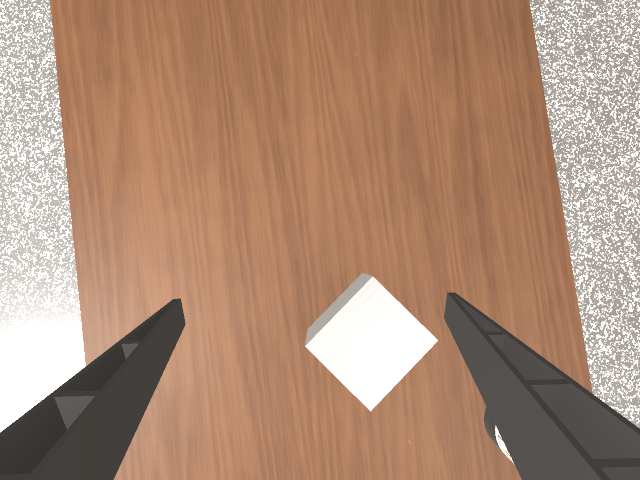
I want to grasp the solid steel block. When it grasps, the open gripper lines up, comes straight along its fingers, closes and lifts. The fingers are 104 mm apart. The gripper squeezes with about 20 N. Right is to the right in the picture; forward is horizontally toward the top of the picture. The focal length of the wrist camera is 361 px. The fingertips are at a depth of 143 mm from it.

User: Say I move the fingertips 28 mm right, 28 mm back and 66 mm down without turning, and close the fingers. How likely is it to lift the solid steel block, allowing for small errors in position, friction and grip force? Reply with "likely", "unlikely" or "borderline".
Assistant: likely

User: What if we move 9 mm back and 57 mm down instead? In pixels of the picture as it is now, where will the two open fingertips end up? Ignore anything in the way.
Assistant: [221, 312] and [409, 307]

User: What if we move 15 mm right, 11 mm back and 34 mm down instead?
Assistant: [239, 323] and [450, 318]

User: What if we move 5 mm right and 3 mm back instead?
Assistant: [196, 318] and [458, 312]

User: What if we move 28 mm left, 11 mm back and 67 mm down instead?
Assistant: [178, 313] and [357, 309]

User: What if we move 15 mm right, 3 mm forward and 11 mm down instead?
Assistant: [228, 299] and [470, 293]

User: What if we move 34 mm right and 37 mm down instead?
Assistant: [278, 300] and [486, 295]
